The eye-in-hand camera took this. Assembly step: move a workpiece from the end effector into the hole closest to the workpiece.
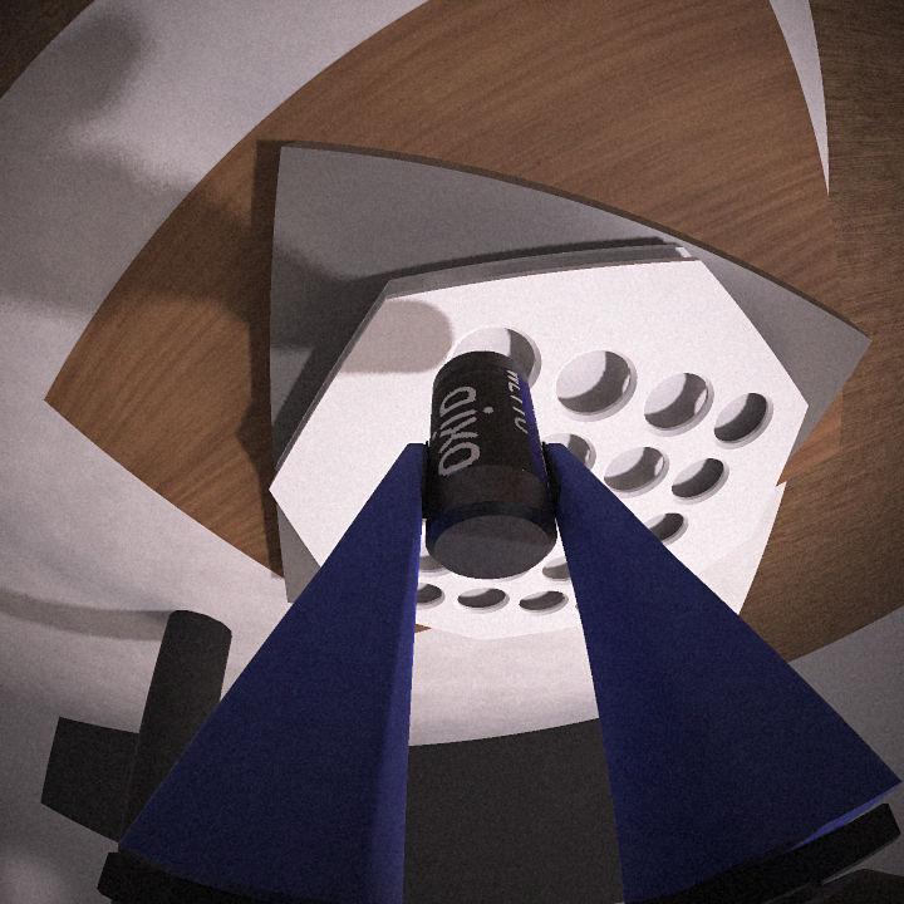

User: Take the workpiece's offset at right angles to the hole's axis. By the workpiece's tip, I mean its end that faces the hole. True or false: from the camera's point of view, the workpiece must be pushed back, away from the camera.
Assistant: True
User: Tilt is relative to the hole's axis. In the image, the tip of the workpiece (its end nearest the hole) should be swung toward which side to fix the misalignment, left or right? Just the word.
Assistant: left
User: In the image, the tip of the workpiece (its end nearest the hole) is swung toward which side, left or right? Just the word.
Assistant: right
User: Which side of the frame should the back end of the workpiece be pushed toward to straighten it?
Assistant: Right
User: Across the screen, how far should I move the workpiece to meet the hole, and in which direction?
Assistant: 5 mm to the right
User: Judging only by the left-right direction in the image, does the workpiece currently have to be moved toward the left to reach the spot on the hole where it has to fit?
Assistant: No
